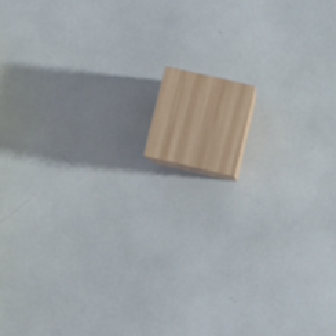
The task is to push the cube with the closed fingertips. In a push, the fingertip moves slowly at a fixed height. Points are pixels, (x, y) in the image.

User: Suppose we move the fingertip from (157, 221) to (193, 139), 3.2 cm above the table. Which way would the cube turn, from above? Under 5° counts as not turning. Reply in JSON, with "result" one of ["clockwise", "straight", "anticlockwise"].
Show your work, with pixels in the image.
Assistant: In the image, it goes mostly up.
The center of mass is at (202, 126).
The push's line passes through the center of mass.
Pushing up, through the center of mass, slides it with almost no turn.
Answer: {"result": "straight"}
